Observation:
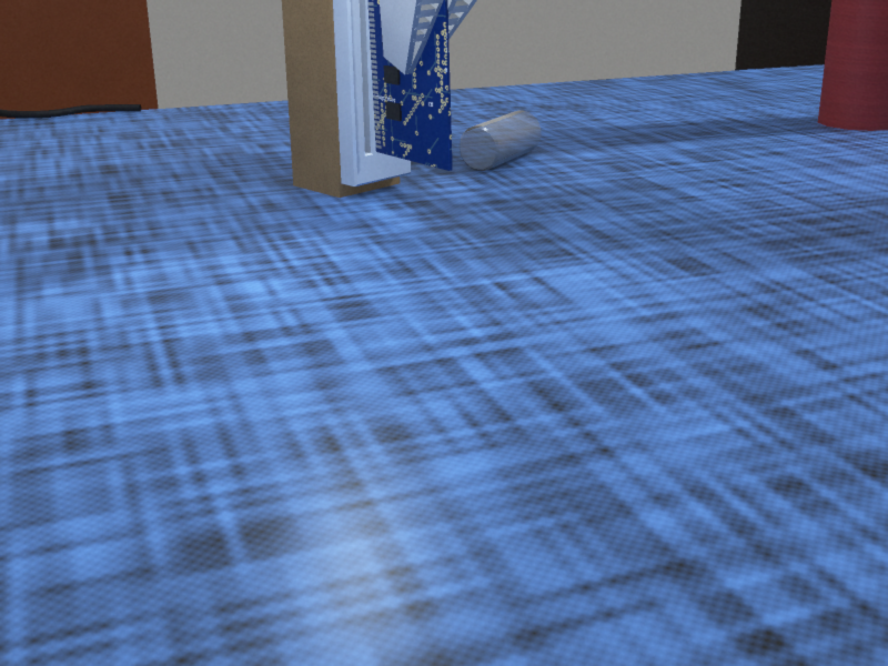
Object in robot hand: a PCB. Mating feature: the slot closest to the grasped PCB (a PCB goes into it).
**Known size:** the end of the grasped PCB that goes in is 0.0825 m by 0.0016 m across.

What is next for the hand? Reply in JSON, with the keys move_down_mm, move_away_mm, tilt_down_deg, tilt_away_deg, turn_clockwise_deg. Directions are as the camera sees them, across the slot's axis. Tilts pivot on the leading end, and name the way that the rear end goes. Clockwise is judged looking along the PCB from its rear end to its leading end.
{"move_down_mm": 0.5, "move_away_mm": 0.1, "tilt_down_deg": -1, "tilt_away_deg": 6, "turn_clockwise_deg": 1}
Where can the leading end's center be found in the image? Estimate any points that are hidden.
(371, 48)
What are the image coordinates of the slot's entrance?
(365, 49)
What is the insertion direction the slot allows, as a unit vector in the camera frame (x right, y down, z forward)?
[-0.71, -0.25, 0.66]
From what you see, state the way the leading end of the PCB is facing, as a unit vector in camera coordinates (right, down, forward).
[-0.63, -0.28, 0.73]
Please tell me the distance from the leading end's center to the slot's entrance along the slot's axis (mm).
4 mm
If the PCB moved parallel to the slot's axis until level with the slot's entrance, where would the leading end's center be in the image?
(365, 48)
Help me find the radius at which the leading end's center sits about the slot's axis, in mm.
1 mm
